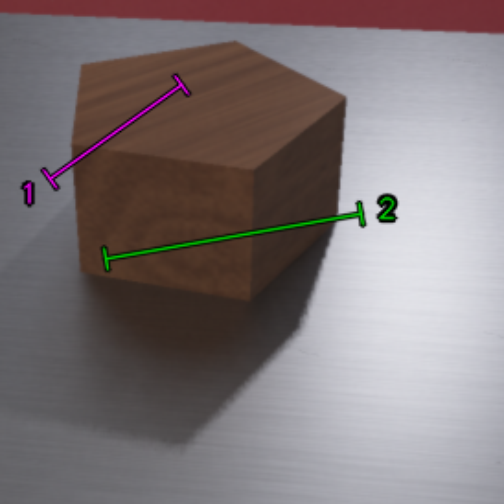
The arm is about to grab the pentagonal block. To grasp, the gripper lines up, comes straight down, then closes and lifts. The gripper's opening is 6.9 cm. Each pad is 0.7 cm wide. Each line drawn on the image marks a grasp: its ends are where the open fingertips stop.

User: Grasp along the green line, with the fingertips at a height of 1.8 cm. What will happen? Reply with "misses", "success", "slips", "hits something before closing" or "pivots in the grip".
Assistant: slips
